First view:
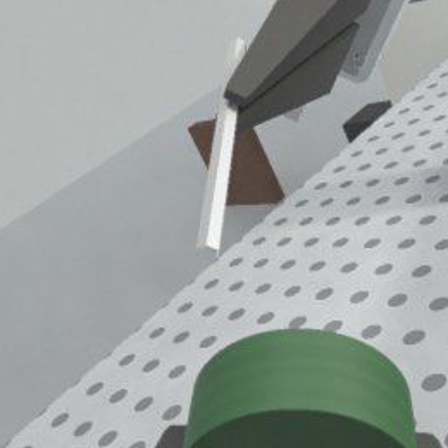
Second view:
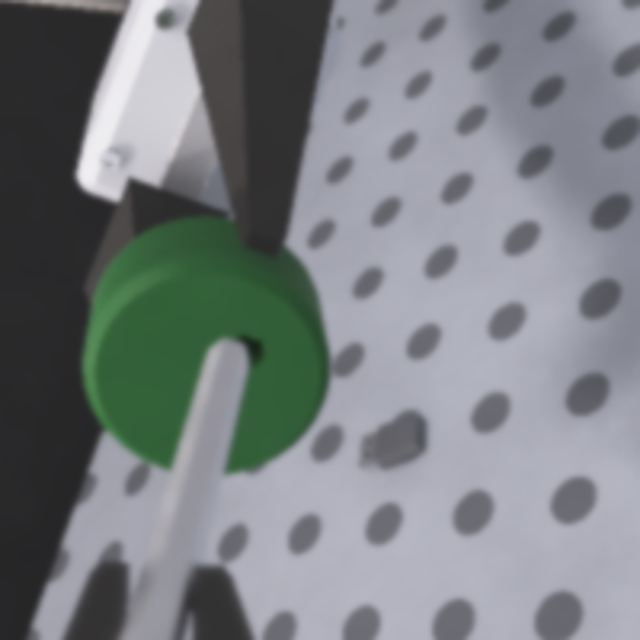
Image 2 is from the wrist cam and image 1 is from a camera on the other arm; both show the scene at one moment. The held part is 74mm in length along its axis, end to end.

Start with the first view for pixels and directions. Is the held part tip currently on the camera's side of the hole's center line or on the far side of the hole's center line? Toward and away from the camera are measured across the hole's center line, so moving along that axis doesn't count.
camera's side

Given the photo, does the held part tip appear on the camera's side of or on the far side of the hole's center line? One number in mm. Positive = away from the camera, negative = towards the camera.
-6.6

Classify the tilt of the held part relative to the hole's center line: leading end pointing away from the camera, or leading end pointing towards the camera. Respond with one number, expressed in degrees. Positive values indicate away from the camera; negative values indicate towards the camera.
8

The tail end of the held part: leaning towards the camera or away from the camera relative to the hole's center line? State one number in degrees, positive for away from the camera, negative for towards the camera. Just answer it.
-8
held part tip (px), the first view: (206, 254)
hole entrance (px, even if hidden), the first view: (268, 411)
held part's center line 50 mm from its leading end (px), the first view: (229, 98)
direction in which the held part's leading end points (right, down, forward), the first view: [-0.04, 0.68, -0.73]
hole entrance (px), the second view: (245, 352)
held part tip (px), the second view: (228, 356)
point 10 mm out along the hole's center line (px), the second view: (248, 389)
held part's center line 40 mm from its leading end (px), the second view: (175, 554)
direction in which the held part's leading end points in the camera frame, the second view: [0.18, -0.28, 0.94]
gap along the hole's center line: 29.1 mm
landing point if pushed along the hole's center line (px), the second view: (224, 250)
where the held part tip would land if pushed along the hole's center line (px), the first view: (184, 373)

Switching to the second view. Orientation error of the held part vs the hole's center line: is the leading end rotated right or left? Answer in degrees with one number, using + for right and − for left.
8

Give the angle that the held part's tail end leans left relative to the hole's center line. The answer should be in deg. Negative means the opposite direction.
8

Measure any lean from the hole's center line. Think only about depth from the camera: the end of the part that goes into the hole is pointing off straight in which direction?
Away from the camera

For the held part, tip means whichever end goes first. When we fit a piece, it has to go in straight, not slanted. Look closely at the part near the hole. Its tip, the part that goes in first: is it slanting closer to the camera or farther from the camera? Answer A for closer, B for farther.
B
